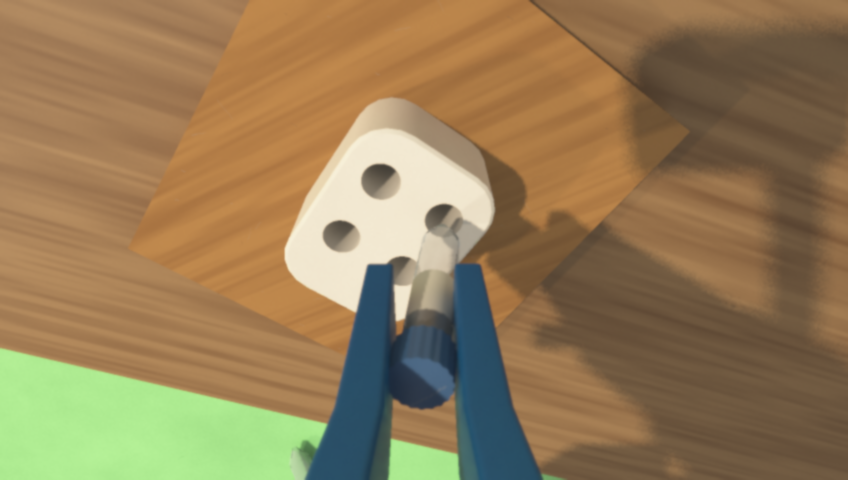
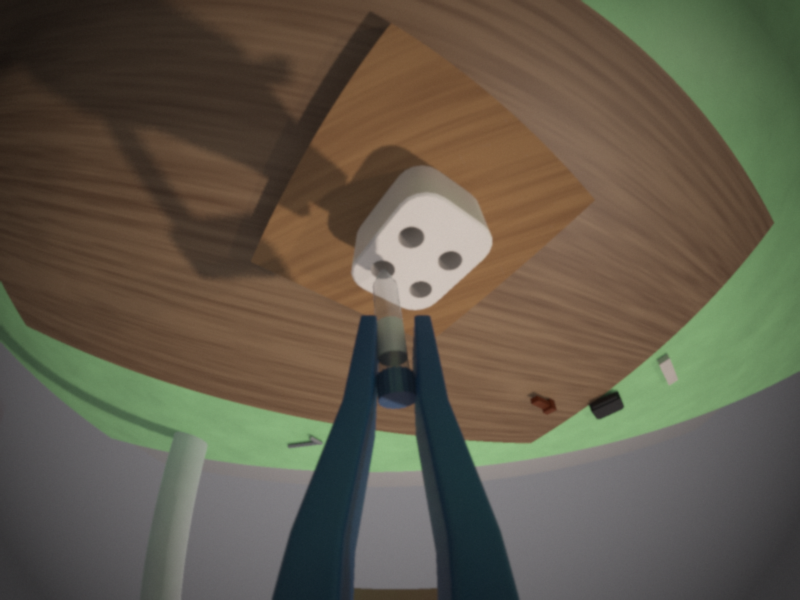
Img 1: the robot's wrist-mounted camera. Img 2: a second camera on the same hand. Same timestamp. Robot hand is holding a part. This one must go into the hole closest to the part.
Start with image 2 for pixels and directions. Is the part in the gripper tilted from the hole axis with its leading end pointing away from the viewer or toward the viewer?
toward

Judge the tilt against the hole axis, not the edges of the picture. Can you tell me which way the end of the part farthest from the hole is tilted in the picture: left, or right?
Right

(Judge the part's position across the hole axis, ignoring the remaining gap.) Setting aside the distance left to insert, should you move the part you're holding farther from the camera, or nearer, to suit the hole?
Farther

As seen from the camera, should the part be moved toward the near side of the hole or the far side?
far

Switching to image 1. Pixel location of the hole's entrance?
(443, 220)

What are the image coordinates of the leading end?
(442, 227)

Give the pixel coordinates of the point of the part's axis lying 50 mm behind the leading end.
(420, 381)

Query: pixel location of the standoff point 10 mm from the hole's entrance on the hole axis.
(445, 243)

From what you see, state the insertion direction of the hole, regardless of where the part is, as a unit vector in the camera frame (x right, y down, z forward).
[0.00, -0.52, 0.86]

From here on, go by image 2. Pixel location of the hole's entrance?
(382, 269)

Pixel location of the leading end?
(383, 271)

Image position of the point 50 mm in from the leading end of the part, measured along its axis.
(397, 398)

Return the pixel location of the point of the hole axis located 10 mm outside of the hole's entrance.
(382, 288)

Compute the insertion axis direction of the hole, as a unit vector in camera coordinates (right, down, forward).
[0.00, -0.71, 0.70]

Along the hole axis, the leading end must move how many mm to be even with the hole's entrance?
1.9 mm

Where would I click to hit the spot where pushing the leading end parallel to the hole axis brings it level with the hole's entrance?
(383, 268)

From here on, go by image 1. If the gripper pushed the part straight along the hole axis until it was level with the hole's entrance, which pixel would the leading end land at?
(442, 223)

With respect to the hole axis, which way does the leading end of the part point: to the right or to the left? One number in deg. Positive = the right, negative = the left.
5.6
